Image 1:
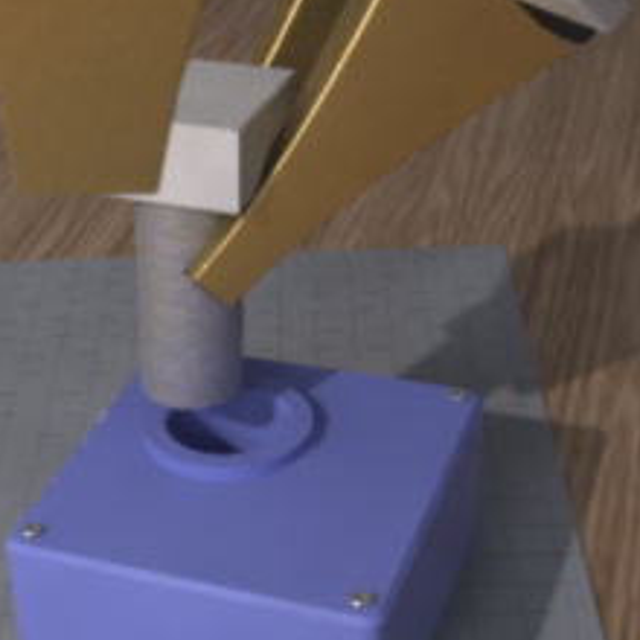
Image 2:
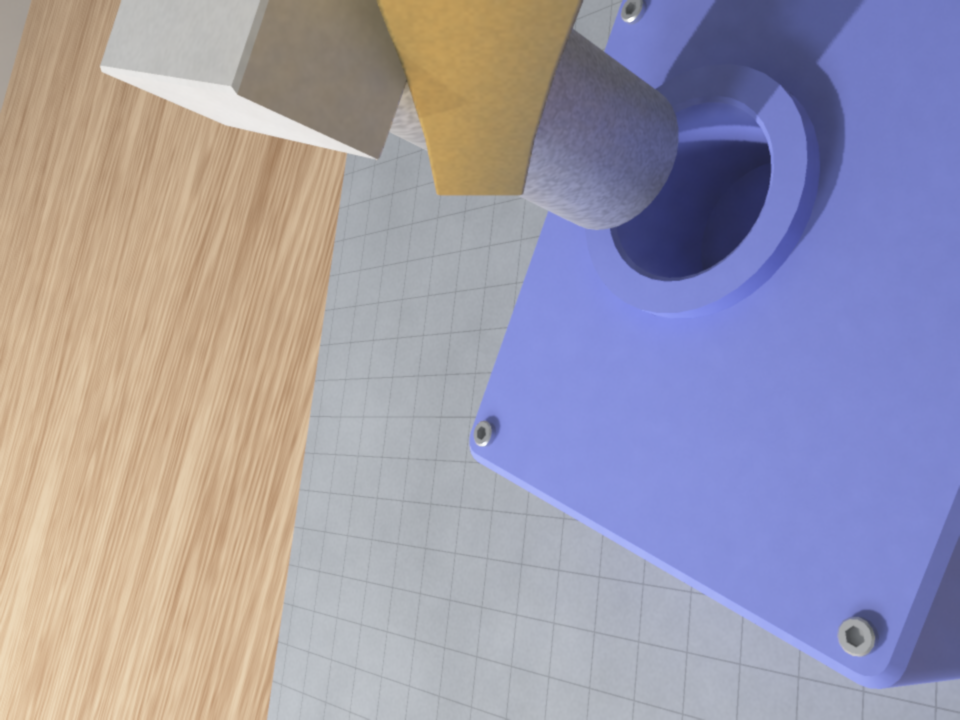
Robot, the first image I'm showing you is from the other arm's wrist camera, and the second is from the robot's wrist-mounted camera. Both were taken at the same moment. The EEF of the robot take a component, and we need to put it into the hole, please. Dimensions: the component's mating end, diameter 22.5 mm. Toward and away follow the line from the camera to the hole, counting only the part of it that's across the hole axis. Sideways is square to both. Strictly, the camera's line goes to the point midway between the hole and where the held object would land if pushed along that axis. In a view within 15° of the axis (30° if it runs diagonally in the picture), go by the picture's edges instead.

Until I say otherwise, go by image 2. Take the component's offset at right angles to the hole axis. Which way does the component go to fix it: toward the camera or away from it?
Toward the camera, 8.7 mm.
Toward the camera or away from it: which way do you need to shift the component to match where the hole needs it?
Toward
